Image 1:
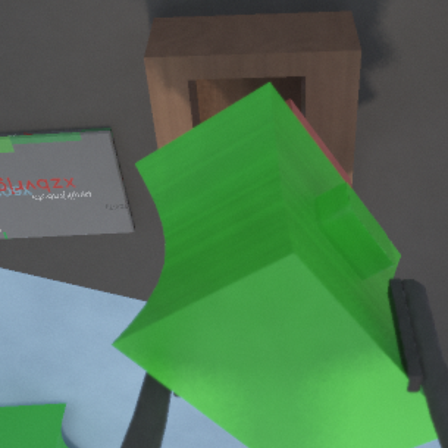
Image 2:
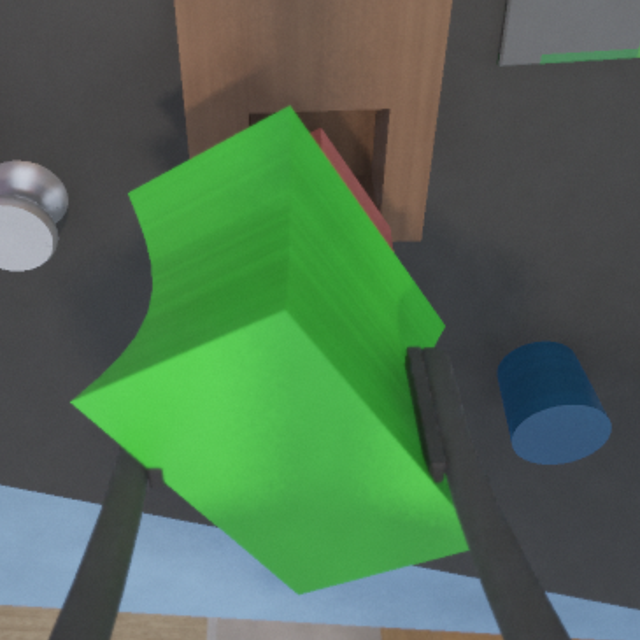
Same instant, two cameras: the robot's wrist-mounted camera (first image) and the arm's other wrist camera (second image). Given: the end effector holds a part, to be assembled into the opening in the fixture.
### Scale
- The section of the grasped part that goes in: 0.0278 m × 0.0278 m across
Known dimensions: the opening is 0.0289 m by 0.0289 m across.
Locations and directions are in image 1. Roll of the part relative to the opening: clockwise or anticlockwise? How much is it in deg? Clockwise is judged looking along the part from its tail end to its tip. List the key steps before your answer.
Across its tip, its midline runs from [226, 189] to [318, 138]
Matched to the opening, that would run from [216, 167] to [325, 160]
So it's rolled about 31° anticlockwise
Answer: anticlockwise, 31°
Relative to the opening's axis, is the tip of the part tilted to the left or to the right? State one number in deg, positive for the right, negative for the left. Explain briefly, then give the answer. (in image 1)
Tip at [271, 164]
50 mm back along its center line: [291, 326]
If it were straight, that would be at [276, 327]
The difference has a component of 14.5 px to the right
At about 5.36 px/mm, that's 14.5 / 5.36 = 2.7 mm
Its tail end leans asin(2.7 / 50) = 3° that way, so its tip points to the left
Answer: -3
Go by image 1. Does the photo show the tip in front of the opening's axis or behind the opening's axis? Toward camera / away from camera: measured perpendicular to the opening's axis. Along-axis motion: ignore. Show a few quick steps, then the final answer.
Image 1: tip at [271, 164], opening at [248, 127]
Image 2: tip at [295, 205], opening at [317, 169]
Let g be the gap along the axis, d the offset away from image 1's camera, and s the offset to the right in image 1
s ≈ 5.5 mm
In image 1 it looks 8.9 mm out along the axis: 0.56 g + 0.83 d - 0.02 s = 8.9
In image 2 it looks 6.6 mm out along the axis: 0.57 g - 0.81 d - 0.11 s = 6.6
Solving: g = 14.3 mm, d = 1.2 mm
Answer: behind
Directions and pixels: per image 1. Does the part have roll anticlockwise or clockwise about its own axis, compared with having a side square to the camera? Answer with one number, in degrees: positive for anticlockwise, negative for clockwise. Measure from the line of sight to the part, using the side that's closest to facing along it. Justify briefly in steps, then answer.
Across its tip, its midline runs from [226, 189] to [318, 138]
Square to the camera, that would run from [217, 170] to [325, 157]
So it's rolled about 27° anticlockwise
Answer: 27
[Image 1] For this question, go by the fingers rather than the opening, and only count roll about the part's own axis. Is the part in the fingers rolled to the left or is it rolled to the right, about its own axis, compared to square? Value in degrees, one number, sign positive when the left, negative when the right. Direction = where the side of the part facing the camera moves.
31
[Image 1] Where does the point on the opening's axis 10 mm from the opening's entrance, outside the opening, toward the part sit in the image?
[248, 150]
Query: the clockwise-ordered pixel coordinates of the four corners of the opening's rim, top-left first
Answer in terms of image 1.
[187, 80], [305, 76], [304, 169], [197, 172]
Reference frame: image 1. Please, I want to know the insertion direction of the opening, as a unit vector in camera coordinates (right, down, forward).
[0.00, -0.64, 0.77]
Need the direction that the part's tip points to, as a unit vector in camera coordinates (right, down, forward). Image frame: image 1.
[-0.05, -0.63, 0.77]
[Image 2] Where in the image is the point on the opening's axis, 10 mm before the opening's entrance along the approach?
[321, 196]
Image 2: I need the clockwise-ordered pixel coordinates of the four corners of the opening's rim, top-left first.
[248, 113], [390, 108], [380, 220], [253, 223]
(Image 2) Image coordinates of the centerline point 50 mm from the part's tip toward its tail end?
[293, 399]
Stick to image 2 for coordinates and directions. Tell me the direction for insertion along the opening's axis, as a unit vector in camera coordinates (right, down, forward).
[0.00, -0.64, 0.77]
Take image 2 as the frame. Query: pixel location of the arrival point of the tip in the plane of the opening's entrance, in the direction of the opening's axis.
[292, 165]
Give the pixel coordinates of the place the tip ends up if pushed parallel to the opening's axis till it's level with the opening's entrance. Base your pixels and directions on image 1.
[270, 130]
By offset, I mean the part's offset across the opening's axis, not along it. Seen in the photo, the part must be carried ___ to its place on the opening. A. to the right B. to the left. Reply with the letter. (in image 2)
A
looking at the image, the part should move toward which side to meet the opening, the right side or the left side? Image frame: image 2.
the right side
